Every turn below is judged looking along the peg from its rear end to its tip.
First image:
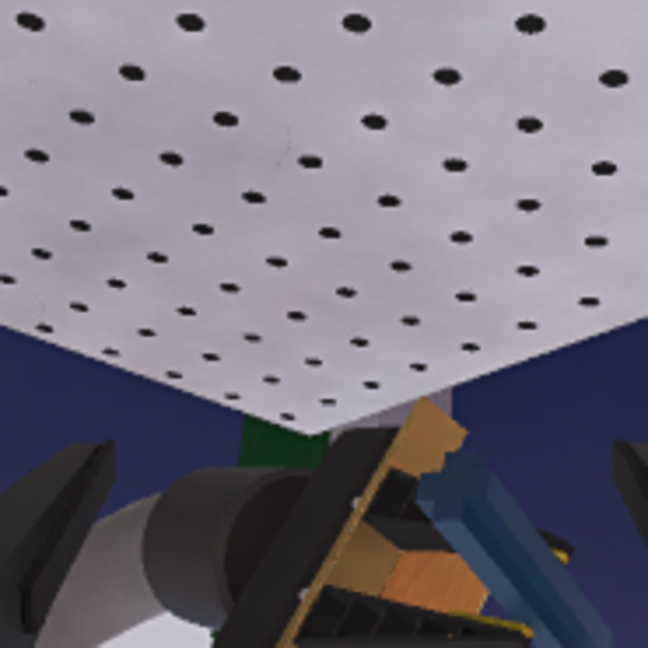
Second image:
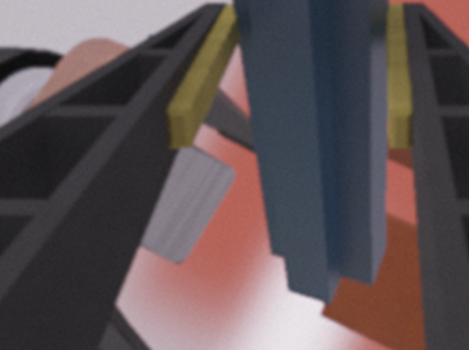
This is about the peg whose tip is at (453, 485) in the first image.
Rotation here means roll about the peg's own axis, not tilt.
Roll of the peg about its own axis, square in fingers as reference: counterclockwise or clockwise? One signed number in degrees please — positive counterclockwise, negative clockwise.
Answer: -18.4

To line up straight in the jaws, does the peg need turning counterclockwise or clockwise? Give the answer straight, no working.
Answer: counterclockwise
